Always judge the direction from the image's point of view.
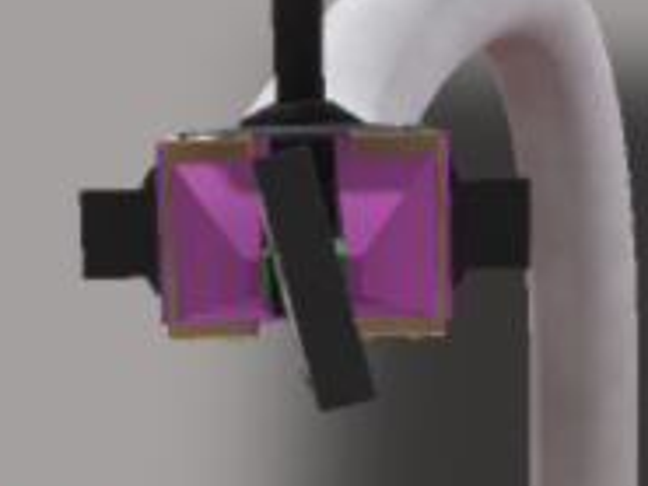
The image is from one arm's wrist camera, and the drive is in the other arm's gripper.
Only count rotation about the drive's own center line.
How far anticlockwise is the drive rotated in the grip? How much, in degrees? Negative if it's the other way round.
14
